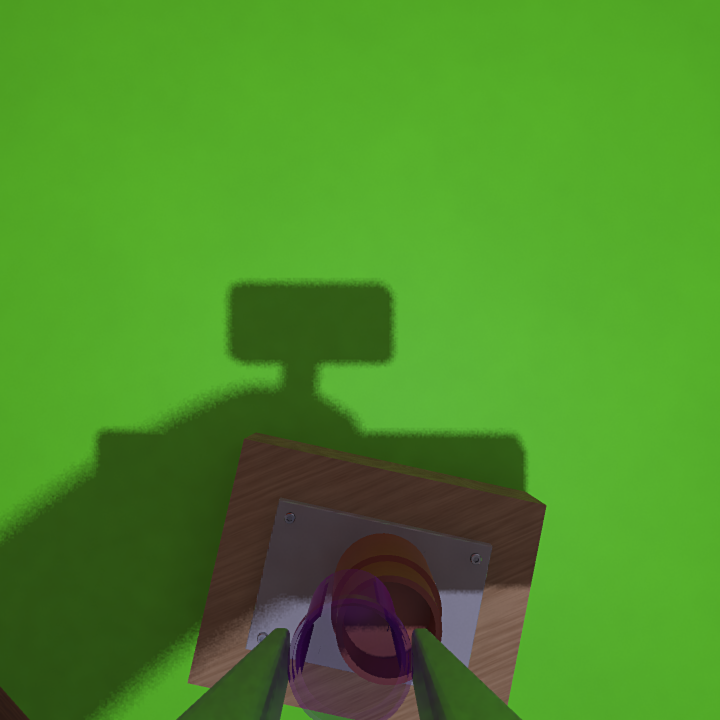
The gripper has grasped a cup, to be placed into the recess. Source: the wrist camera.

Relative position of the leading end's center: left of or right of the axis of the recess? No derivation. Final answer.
Left
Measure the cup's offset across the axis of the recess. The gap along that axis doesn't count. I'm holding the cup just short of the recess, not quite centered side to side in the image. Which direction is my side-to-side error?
Leftward.
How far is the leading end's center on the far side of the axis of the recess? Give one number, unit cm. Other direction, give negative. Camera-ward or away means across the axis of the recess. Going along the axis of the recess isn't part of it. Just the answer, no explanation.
-1.22
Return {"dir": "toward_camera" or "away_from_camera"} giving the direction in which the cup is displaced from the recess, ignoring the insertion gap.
{"dir": "toward_camera"}
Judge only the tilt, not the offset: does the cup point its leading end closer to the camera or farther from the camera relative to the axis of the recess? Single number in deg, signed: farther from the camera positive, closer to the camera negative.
2
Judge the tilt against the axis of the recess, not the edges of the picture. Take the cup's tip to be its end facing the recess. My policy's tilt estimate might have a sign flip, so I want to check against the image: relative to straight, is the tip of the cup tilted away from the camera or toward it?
The tip is tilted away from the camera.
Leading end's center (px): (351, 612)
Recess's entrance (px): (389, 629)
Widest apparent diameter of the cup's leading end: 88 px
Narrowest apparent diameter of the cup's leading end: 84 px
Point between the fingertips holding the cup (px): (350, 652)
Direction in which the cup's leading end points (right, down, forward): [-0.01, 0.09, 1.00]
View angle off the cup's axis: 25°
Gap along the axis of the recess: 1.20 cm
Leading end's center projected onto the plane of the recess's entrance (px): (351, 590)
